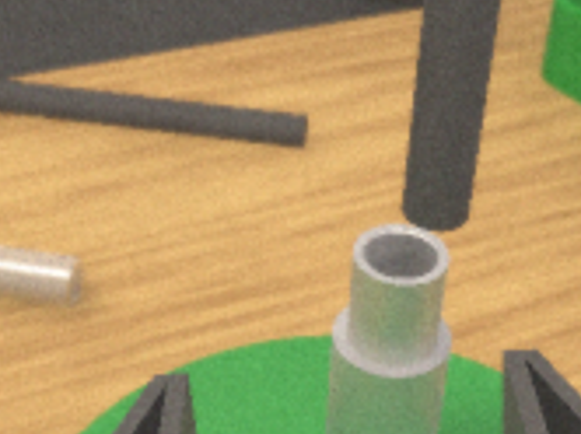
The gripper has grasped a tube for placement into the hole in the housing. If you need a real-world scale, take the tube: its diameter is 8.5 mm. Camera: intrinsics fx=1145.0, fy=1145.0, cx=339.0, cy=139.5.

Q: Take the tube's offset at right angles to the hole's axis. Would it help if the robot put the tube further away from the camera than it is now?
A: Yes
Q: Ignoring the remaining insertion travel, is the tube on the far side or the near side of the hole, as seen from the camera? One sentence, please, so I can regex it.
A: It is on the near side.
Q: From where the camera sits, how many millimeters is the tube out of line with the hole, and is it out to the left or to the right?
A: 3.8 mm, to the right
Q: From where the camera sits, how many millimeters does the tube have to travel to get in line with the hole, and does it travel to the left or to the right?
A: 3.8 mm, to the left
